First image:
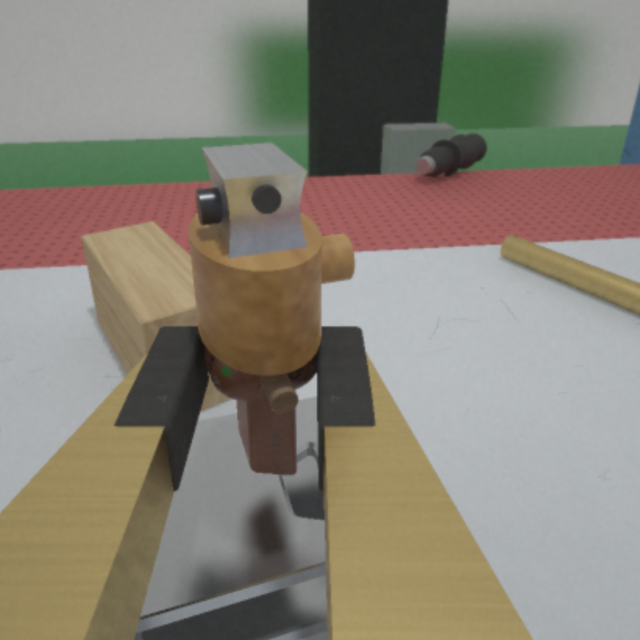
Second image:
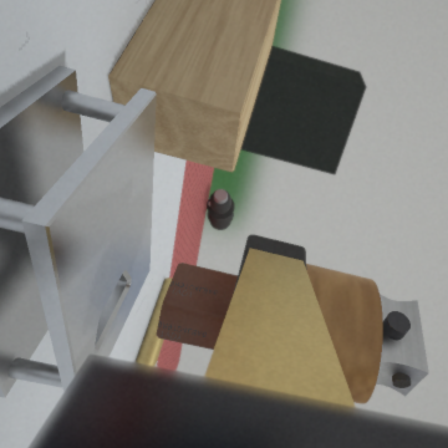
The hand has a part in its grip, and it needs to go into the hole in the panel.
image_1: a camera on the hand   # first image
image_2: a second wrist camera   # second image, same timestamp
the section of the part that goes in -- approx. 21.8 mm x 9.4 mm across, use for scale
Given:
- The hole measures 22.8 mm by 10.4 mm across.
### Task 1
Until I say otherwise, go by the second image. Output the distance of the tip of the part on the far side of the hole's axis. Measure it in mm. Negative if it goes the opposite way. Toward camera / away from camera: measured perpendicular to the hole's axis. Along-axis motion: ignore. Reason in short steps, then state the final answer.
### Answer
The second image: tip at [169, 292], hole at [113, 305]
The first image: tip at [264, 445], hole at [307, 482]
Let g be the gap along the axis, d the offset away from the second image's camera, and s the offset downward in the second image
s ≈ -6.2 mm
In the second image it looks 11.9 mm out along the axis: 0.97 g + 0.24 d + 0.01 s = 11.9
In the first image it looks -9.8 mm across the axis (right is positive): 0.62 d + 0.78 s = -9.8
Solving: g = 14.3 mm, d = -8.0 mm
Answer: -8.0
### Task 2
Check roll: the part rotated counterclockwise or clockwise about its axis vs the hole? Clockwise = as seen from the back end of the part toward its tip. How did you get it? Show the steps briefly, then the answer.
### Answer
Across its tip, its midline runs from [156, 326] to [181, 263]
Matched to the hole, that would run from [156, 325] to [181, 264]
So it's rolled about 2° counterclockwise
Answer: counterclockwise
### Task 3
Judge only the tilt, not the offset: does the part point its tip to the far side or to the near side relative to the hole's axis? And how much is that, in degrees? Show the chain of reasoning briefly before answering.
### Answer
Tip at [169, 292]
50 mm back along its center line: [354, 333]
If it were straight, that would be at [354, 333]
The difference has a component of 0.0 px to the far side
At about 1.11 px/mm, that's 0.0 / 1.11 = 0.0 mm
Its back end leans asin(0.0 / 50) = 0° that way
Answer: 0°
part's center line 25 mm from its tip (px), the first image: [259, 354]
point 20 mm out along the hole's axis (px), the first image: [306, 418]
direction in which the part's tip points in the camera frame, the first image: [0.00, 0.91, 0.41]
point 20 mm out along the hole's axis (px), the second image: [187, 321]
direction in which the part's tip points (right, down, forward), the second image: [-0.96, -0.24, -0.11]
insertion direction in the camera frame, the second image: [-0.96, -0.24, -0.11]
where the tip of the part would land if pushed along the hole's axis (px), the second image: [113, 279]
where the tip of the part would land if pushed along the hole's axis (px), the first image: [266, 490]
